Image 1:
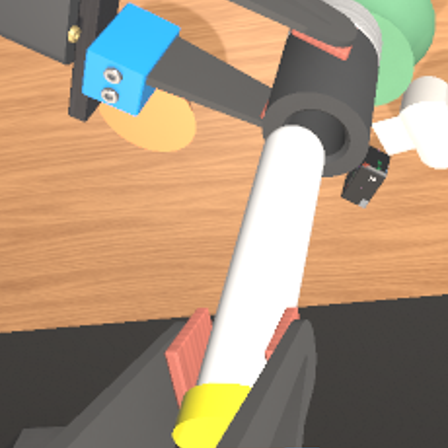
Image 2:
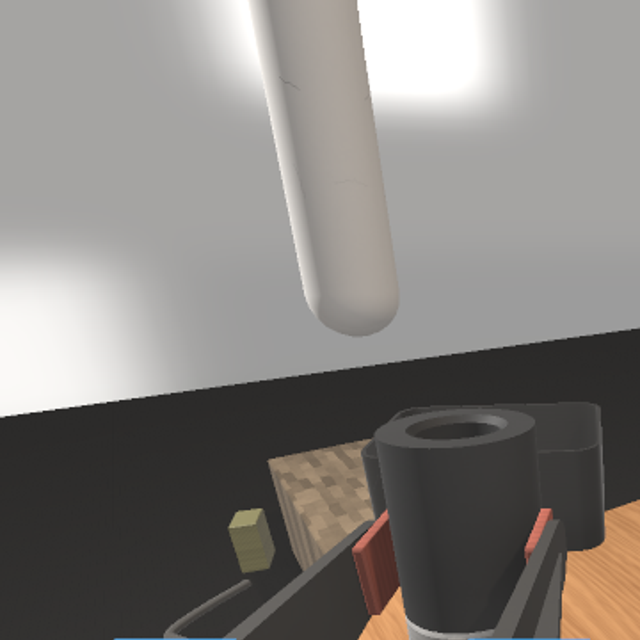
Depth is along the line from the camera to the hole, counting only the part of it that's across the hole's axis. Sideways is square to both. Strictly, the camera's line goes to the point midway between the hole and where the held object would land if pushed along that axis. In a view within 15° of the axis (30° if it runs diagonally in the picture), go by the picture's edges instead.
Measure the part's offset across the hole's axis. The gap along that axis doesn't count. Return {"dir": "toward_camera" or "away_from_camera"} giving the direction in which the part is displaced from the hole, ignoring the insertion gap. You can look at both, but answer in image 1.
{"dir": "toward_camera"}

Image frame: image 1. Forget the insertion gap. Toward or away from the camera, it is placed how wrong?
Too much toward the camera

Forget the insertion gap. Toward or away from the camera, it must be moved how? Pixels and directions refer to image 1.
Away from the camera

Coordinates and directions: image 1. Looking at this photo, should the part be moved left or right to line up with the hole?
It should be moved right.
